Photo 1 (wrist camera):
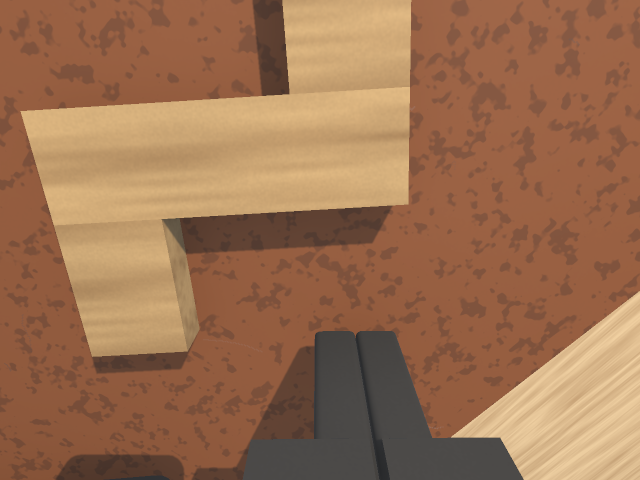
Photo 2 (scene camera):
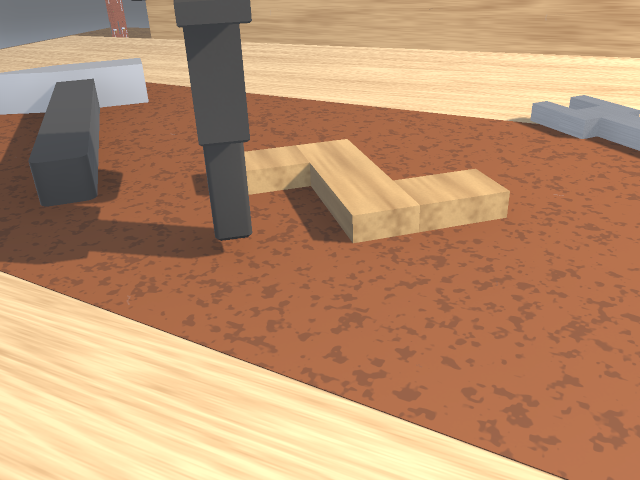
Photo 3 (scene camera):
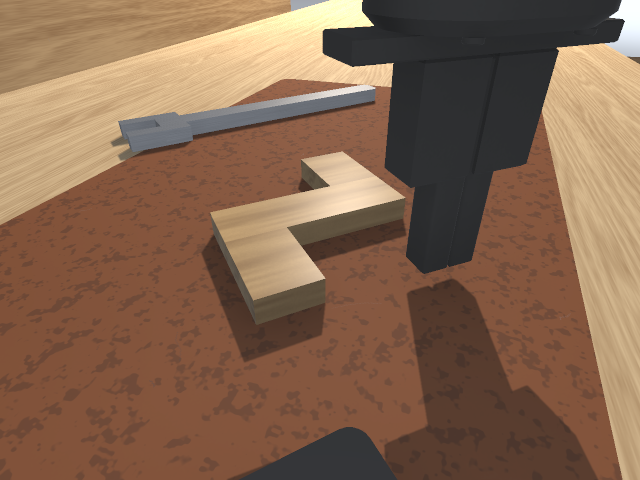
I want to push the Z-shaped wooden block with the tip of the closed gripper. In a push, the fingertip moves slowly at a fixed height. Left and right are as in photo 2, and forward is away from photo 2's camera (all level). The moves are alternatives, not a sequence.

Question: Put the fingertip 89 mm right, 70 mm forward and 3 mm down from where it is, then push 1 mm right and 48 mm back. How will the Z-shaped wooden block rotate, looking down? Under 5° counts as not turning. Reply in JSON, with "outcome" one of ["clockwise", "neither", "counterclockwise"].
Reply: {"outcome": "clockwise"}

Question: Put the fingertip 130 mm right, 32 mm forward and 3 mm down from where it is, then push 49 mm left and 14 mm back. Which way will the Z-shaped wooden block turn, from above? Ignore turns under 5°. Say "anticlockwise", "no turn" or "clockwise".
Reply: clockwise

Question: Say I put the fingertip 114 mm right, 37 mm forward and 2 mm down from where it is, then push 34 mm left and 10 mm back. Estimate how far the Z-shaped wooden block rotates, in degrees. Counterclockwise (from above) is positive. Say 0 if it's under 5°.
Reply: -9

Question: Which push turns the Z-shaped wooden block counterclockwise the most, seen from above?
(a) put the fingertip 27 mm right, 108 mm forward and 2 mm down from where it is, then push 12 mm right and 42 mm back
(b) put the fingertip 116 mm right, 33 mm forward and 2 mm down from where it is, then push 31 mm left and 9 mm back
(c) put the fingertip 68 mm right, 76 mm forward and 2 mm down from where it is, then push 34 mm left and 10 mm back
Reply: (c)

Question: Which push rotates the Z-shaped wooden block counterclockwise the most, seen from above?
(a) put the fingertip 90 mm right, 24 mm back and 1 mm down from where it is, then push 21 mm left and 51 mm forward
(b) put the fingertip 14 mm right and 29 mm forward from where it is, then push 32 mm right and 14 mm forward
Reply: (a)

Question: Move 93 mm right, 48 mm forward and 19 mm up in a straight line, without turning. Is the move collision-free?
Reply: Yes
